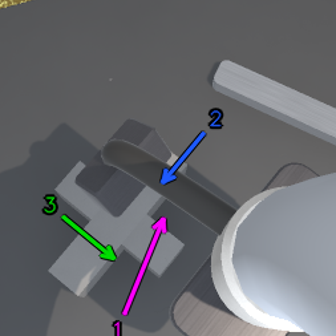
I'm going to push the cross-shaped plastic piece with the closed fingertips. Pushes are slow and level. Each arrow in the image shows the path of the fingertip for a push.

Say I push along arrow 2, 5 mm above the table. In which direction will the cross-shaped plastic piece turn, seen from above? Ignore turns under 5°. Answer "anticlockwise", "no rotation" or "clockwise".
no rotation
